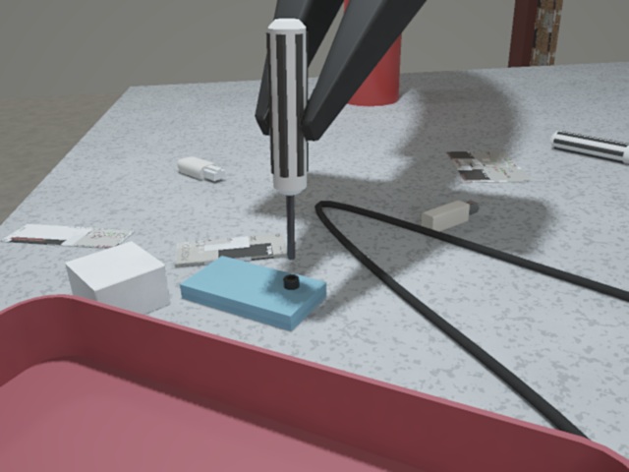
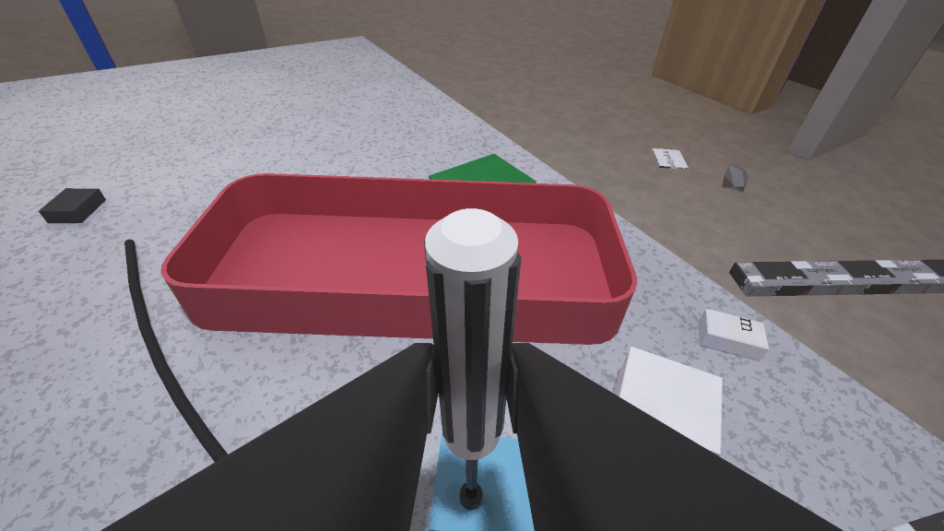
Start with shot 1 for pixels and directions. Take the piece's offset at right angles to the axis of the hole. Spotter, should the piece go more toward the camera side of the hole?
Yes
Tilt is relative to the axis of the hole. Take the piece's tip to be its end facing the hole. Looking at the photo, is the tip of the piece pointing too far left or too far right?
It's pointing too far left.
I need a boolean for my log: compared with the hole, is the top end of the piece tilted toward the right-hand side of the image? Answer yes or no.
yes
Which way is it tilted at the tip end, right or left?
left
